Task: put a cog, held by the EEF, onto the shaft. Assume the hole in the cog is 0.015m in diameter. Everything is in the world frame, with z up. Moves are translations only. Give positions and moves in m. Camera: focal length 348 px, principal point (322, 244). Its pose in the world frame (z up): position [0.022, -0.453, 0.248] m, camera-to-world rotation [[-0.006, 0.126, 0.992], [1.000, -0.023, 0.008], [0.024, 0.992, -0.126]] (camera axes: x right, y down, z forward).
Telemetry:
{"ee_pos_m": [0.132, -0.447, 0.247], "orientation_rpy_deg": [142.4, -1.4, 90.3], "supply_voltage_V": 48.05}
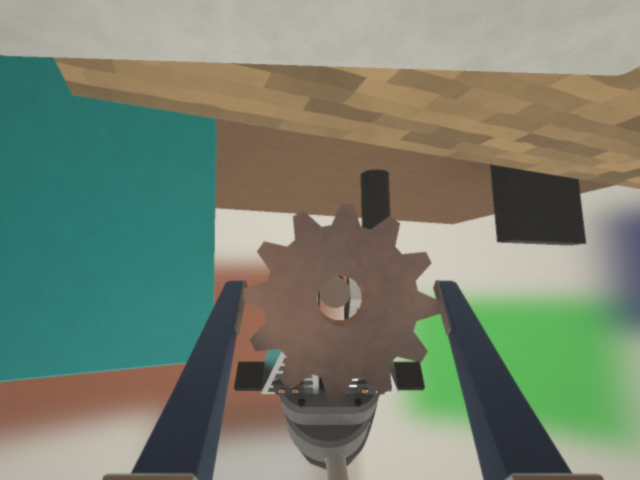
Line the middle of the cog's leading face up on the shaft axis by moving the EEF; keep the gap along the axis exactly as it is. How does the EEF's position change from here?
[0.000, -0.001, 0.000]
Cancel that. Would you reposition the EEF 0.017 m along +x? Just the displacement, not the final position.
[0.017, 0.000, 0.000]
